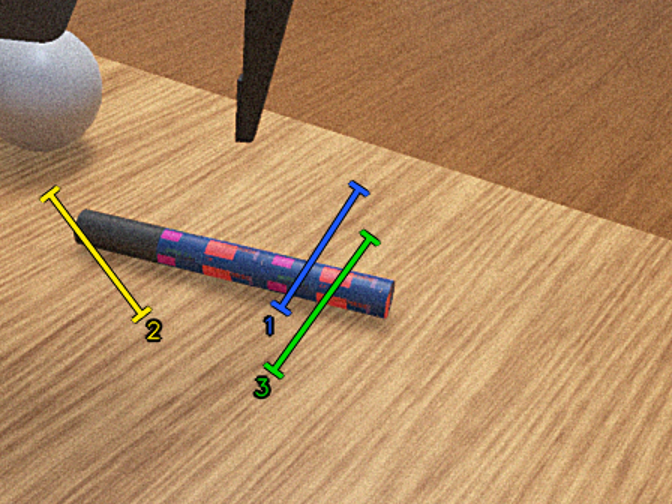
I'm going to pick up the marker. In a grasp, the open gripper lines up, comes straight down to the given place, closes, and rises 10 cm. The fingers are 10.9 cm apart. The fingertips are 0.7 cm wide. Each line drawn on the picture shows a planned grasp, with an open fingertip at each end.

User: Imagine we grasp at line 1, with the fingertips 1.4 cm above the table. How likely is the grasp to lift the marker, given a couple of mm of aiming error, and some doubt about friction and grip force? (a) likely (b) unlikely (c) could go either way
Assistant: b
